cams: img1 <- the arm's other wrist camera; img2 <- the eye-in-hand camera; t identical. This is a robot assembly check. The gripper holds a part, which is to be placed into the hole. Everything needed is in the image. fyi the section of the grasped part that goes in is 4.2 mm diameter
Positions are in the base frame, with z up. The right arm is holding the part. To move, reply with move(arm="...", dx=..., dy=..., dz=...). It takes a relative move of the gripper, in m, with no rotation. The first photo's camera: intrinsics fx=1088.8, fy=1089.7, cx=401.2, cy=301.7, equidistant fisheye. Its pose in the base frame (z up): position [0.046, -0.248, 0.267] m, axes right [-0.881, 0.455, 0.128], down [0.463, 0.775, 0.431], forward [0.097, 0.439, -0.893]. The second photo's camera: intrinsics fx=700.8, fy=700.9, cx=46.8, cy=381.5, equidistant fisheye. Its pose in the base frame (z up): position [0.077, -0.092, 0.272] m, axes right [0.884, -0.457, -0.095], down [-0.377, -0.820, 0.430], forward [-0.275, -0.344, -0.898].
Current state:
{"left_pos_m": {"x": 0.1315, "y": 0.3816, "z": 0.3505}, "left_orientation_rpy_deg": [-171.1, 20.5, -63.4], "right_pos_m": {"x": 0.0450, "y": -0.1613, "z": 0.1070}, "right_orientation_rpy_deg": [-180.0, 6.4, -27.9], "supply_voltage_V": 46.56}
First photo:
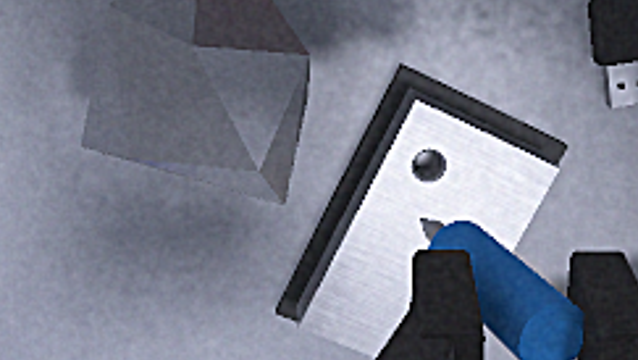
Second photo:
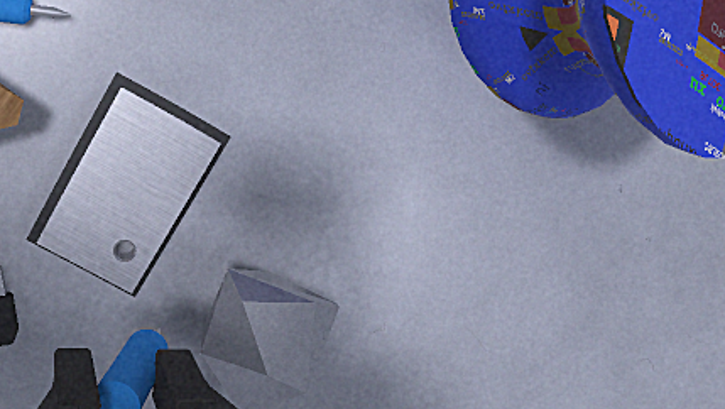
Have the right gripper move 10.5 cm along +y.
move(arm="right", dx=0.0000, dy=0.1050, dz=0.0000)
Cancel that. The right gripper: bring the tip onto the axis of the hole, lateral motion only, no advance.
move(arm="right", dx=-0.0051, dy=0.0126, dz=0.0000)
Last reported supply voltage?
46.56 V
